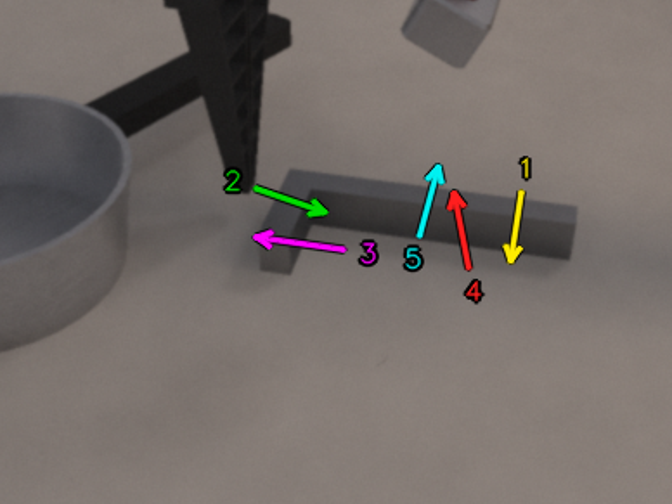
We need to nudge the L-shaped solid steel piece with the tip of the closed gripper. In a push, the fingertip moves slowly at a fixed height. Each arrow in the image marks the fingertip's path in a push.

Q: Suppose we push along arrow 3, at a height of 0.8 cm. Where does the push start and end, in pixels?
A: From (343, 249) to (256, 237)

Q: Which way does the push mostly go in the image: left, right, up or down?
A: left

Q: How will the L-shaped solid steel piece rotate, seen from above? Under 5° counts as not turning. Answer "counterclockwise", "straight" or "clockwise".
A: clockwise
